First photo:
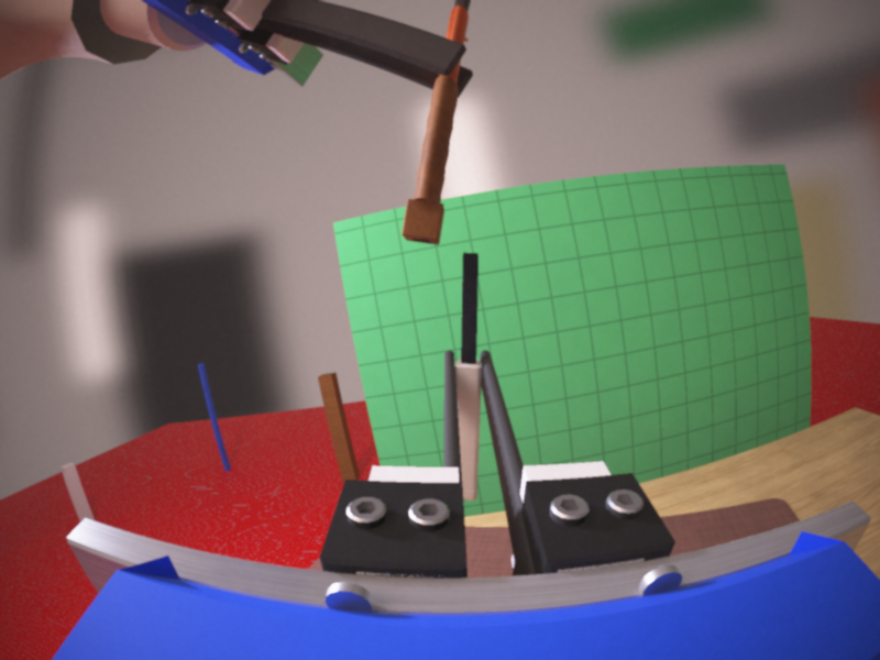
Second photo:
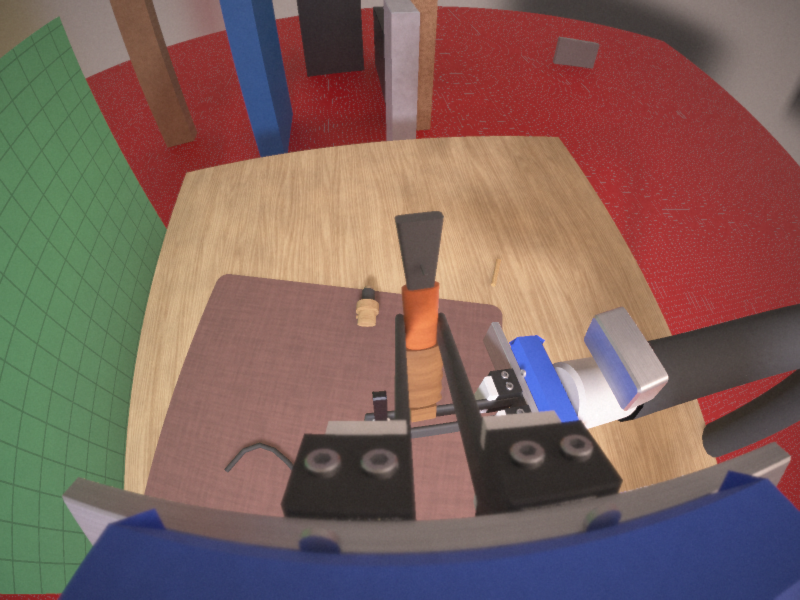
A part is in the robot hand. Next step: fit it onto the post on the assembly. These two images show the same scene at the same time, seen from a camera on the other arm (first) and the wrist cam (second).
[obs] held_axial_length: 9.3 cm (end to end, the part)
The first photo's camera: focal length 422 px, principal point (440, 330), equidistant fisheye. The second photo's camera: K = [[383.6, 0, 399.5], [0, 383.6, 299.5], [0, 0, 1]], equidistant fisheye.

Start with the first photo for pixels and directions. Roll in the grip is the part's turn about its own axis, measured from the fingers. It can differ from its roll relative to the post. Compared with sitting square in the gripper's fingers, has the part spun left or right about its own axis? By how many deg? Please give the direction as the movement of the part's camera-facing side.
9 deg right

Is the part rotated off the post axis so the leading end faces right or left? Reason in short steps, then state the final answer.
Leading end at (421, 240)
50 mm back along its center line: (450, 69)
If it were straight, that would be at (424, 64)
The difference has a component of 25.4 px right
At about 3.64 px/mm, that's 25.4 / 3.64 = 7.0 mm
Its rear end leans asin(7.0 / 50) = 8° that way, so its leading end points left
=> Left

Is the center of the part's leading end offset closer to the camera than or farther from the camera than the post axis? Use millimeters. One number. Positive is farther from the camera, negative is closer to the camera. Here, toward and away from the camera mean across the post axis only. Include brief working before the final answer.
The first photo: leading end at (421, 240), post at (470, 253)
The second photo: leading end at (421, 412), post at (379, 394)
Let g be the gap along the axis, d the offset away from the first photo's camera, and s the offset to the right in the first photo
s ≈ -13.6 mm
In the first photo it looks 3.1 mm out along the axis: 1.0 g - 0.06 d = 3.1
In the second photo it looks 18.0 mm across the axis (right is positive): -0.99 d - 0.12 s = 18.0
Solving: g = 2.1 mm, d = -16.5 mm
=> -16.5

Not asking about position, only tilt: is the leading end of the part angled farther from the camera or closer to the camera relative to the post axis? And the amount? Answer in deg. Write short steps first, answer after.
Leading end at (421, 240)
50 mm back along its center line: (450, 69)
If it were straight, that would be at (424, 64)
The difference has a component of 2.8 px farther from the camera
At about 1.63 px/mm, that's 2.8 / 1.63 = 1.7 mm
Its rear end leans asin(1.7 / 50) = 2° that way, so its leading end points closer to the camera
=> 2 deg closer
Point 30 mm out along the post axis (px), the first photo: (471, 155)
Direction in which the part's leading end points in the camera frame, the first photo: [-0.15, 0.98, 0.09]
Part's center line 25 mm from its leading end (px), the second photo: (421, 376)
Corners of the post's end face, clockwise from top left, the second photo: (372, 391), (385, 389), (386, 397), (373, 399)
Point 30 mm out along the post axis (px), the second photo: (377, 357)
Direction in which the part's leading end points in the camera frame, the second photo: [0.05, 0.77, 0.63]
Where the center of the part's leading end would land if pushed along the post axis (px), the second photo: (421, 414)
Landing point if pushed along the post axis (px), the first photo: (421, 249)
